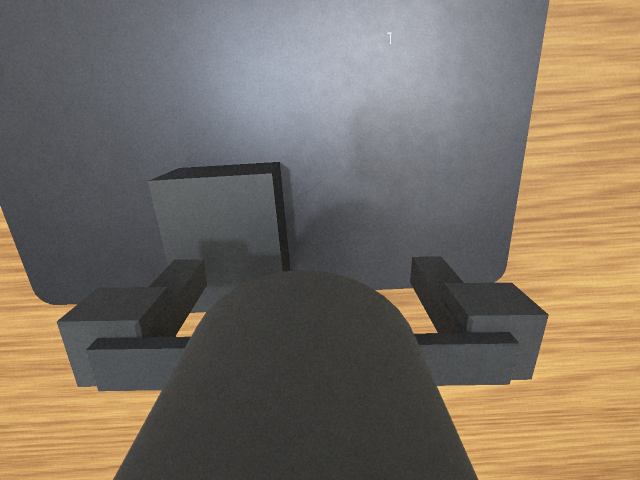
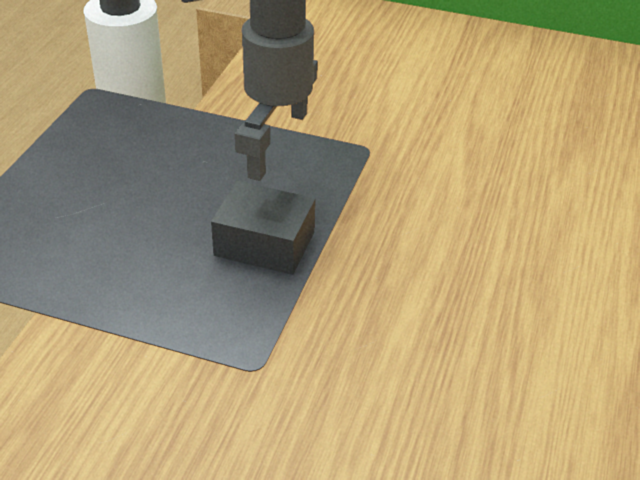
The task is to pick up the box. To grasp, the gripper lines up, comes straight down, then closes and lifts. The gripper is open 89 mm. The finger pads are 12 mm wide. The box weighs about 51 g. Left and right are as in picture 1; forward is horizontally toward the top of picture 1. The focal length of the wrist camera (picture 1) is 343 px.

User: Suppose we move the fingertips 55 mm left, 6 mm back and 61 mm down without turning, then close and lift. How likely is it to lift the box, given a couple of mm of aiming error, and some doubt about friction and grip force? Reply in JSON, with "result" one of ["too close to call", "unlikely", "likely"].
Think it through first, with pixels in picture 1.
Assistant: Open fingertips: (145, 236) and (293, 234)
Their height above the table: 20 mm
Way in: clear.
The fingers overlap it by 22 mm from their tips.
Width at the pads: 63 mm
Once gripped, the pads press on it head-on.
Weight: about 51 g
Center of mass: (230, 235), 1 mm horizontally from the middle of where it's gripped
The pads can hold that.
Answer: {"result": "likely"}

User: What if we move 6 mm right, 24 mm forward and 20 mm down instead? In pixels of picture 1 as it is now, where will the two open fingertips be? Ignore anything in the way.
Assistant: (225, 205) and (416, 203)

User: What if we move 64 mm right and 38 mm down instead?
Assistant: (346, 239) and (510, 238)
